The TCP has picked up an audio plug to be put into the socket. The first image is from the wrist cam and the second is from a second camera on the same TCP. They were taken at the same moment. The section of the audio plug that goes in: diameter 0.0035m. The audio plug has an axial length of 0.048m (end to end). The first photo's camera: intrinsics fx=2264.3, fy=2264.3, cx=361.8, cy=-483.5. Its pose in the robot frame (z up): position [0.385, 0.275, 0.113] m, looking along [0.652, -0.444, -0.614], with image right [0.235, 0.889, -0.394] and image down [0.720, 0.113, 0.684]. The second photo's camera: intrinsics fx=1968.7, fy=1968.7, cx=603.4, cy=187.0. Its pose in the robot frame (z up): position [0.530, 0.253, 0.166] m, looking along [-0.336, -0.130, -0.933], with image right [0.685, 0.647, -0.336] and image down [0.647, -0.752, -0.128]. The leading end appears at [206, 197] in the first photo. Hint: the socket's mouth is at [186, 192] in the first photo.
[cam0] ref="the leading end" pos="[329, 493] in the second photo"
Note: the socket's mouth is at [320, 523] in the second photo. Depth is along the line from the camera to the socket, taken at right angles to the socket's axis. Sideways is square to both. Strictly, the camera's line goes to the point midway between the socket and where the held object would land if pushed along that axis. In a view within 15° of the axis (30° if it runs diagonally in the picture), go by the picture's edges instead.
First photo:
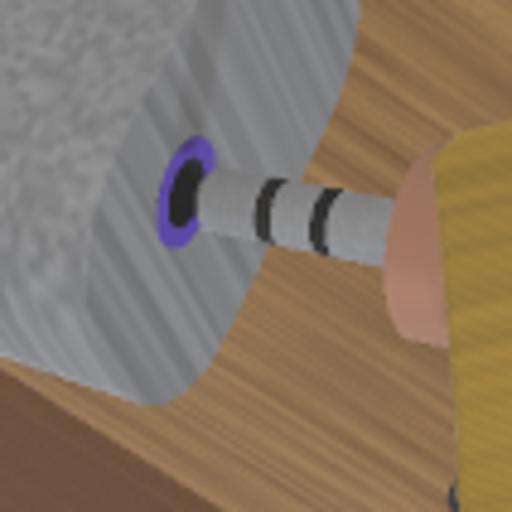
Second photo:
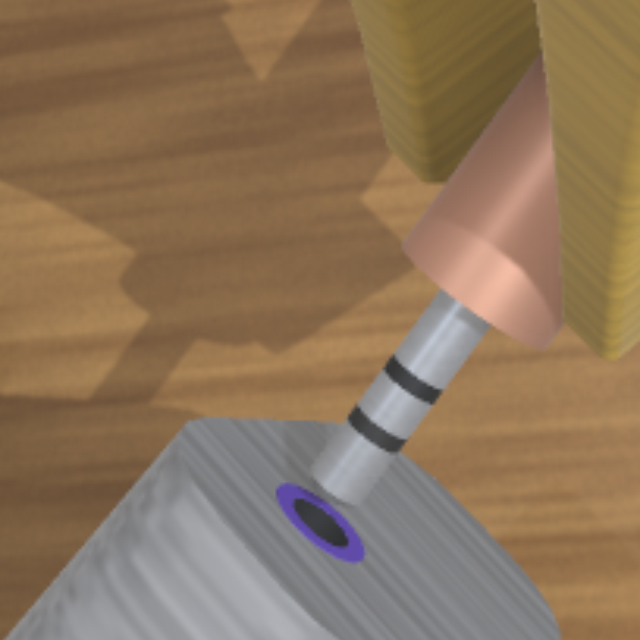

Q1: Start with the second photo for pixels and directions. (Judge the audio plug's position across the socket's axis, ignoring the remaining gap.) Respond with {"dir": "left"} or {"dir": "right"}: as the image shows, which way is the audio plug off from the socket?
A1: {"dir": "left"}

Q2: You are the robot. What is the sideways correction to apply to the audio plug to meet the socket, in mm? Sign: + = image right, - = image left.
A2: +1 mm

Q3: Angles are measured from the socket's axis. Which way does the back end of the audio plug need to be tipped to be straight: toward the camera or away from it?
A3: The back end needs to be tipped toward the camera.

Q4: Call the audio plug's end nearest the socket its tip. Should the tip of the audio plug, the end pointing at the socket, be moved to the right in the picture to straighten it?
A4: No

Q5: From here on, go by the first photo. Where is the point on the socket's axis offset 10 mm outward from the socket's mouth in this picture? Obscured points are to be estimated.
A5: [342, 237]

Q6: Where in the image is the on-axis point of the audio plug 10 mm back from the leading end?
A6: [362, 228]

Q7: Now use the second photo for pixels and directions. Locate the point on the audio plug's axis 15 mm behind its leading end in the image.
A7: [484, 281]

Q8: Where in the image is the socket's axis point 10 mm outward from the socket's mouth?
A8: [432, 393]

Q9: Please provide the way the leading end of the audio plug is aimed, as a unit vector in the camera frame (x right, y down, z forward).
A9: [-0.59, 0.81, 0.07]

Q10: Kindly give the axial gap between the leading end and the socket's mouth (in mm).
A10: 2 mm

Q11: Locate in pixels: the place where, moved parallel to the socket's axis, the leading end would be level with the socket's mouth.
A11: [311, 515]

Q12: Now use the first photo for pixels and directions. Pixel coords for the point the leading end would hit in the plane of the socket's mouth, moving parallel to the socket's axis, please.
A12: [181, 190]

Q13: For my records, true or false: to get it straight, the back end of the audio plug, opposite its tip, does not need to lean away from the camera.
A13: False
